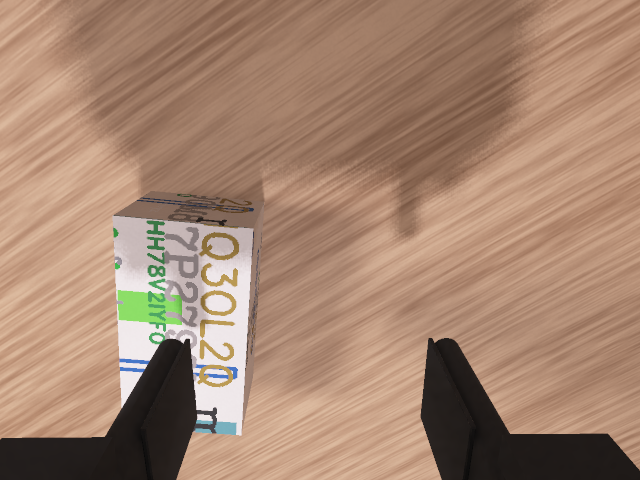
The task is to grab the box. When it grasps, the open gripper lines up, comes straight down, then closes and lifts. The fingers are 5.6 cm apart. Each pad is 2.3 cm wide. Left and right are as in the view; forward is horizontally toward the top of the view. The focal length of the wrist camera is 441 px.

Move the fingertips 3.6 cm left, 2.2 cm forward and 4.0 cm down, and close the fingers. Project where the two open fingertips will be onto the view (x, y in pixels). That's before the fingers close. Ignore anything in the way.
(102, 240) and (283, 241)

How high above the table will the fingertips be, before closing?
1.2 cm

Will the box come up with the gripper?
Yes

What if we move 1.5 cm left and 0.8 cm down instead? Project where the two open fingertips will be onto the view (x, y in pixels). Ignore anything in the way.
(142, 359) and (358, 358)

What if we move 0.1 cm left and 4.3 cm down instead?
(223, 300) and (390, 300)
